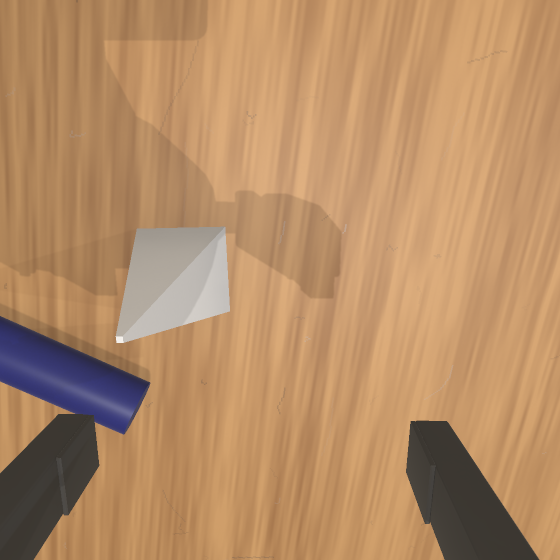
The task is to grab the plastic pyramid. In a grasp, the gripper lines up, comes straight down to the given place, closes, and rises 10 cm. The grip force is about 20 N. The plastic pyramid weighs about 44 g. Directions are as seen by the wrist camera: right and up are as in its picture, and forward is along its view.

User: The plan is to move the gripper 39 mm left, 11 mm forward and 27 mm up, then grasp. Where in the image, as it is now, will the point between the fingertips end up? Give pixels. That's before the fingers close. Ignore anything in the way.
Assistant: (124, 339)

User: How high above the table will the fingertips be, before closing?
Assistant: 82 mm

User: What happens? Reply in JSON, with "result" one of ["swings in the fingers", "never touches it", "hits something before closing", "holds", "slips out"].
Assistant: {"result": "holds"}

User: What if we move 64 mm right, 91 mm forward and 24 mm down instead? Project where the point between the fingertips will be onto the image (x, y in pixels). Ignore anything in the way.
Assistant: (397, 426)

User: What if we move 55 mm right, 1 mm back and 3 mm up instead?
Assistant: (450, 432)
